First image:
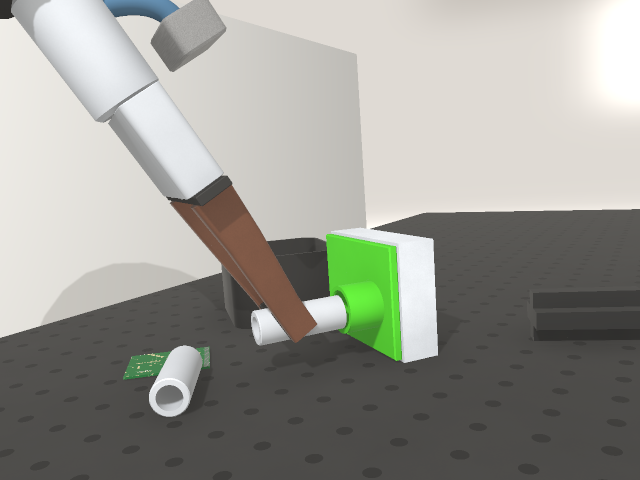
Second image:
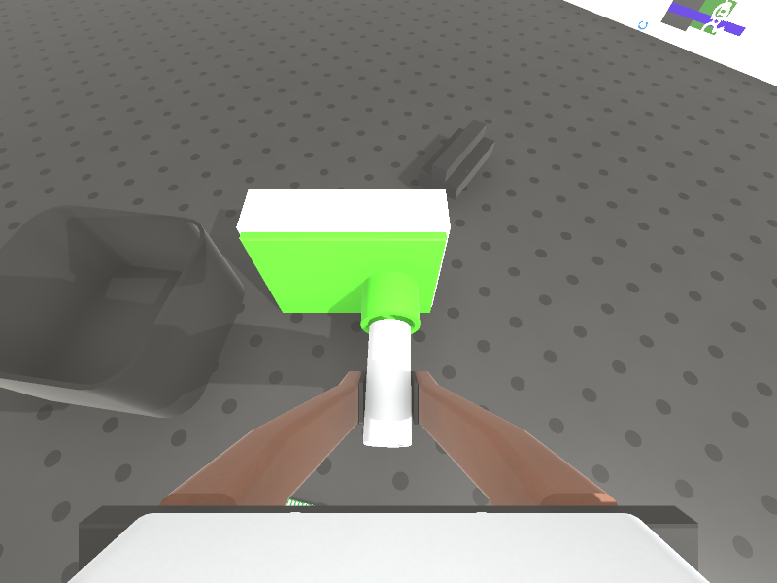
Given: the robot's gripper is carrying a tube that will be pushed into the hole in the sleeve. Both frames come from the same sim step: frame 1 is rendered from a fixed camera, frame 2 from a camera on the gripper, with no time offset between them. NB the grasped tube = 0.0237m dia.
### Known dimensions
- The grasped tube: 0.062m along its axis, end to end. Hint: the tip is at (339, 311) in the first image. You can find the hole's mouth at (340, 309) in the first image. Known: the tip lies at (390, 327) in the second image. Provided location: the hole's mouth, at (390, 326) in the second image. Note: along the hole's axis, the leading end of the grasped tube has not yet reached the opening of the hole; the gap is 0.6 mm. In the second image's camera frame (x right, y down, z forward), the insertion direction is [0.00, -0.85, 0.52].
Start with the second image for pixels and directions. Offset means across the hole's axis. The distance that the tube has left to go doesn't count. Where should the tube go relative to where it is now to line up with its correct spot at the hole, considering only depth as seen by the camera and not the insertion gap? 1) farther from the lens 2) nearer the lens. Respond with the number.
2
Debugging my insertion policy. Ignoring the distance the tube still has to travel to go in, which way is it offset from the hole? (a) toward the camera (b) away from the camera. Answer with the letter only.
b
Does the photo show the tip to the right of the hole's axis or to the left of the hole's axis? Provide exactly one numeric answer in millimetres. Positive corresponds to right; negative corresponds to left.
-0.2
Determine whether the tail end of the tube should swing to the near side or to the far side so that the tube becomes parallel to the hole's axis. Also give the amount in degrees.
near side, 1°
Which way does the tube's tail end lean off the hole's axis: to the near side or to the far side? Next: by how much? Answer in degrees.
far side, 1°
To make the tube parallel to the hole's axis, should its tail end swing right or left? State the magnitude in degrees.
right, 1°
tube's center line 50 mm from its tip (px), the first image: (272, 325)
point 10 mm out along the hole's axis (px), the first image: (327, 312)
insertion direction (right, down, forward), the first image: [0.91, -0.11, 0.39]
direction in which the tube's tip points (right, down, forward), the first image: [0.92, -0.13, 0.37]
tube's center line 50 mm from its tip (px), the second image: (387, 419)
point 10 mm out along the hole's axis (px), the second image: (390, 342)
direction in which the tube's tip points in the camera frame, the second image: [0.02, -0.87, 0.50]
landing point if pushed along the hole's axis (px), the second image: (390, 327)
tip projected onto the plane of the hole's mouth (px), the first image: (340, 311)
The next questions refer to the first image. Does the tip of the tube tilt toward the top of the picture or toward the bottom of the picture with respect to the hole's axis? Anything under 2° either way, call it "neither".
neither
